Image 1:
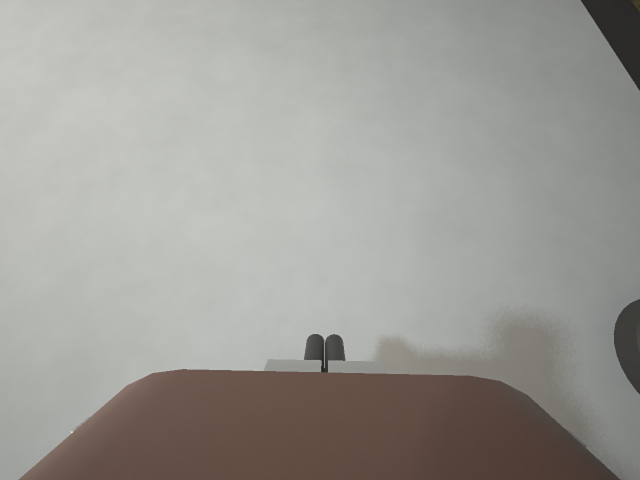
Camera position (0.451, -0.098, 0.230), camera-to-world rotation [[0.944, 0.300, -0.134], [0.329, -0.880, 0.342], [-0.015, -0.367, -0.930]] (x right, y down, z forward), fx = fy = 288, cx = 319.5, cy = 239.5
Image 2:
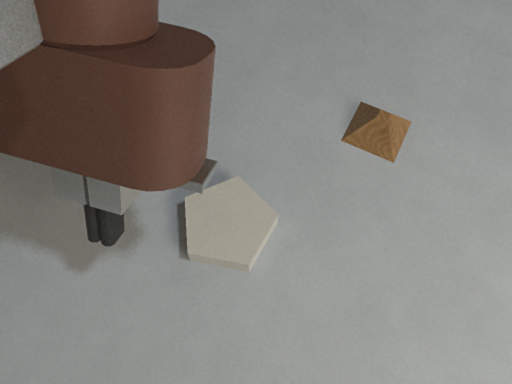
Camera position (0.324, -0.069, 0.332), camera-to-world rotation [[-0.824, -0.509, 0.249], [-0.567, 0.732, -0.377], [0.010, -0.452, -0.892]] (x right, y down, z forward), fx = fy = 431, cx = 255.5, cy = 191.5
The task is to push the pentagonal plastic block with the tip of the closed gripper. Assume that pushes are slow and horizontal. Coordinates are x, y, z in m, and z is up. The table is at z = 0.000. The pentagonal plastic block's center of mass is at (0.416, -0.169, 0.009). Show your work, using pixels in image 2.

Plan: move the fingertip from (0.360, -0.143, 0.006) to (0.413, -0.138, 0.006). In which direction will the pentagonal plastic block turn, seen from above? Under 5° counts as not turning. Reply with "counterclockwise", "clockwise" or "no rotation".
Center of mass: (228, 224)
Path: (267, 290) to (208, 257)
Looking along the push, its line passes 0.031 m left of the center of mass.
Pushing on the left turns it clockwise.
Answer: clockwise
